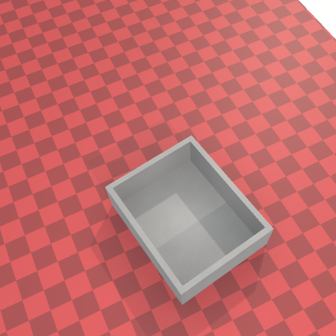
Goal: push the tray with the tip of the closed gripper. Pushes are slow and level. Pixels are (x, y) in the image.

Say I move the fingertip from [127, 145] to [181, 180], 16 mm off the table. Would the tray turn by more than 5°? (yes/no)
yes
